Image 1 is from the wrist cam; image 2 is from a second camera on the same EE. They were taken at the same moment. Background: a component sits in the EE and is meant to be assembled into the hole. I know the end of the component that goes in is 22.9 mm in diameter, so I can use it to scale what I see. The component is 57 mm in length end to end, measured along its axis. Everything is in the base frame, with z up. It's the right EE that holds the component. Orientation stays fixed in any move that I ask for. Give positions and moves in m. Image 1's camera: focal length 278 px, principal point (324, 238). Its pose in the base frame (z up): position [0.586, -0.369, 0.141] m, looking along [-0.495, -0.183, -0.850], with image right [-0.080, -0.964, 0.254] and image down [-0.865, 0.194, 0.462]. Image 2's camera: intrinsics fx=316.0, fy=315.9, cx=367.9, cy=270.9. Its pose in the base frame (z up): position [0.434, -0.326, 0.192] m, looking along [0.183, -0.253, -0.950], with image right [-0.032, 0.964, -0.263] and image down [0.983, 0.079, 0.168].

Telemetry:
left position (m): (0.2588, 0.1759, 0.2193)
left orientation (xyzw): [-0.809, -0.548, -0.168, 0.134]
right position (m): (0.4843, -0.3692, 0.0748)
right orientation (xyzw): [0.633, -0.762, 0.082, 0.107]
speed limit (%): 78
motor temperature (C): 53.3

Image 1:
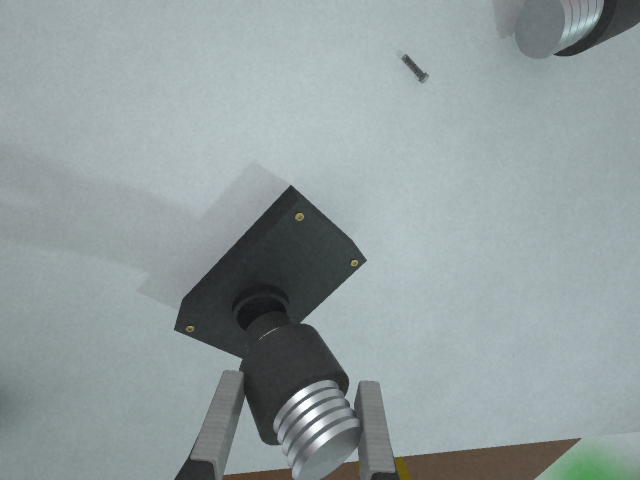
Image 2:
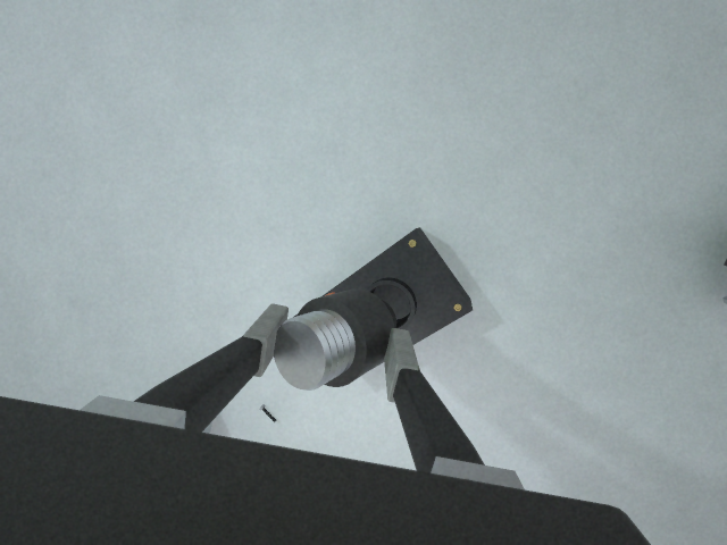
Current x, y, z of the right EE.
(0.4843, -0.3692, 0.0748)
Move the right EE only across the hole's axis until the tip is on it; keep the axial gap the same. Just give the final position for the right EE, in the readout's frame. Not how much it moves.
(0.4811, -0.3668, 0.0748)
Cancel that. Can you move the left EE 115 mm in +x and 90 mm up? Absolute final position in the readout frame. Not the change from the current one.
(0.3738, 0.1759, 0.3093)
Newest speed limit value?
78%
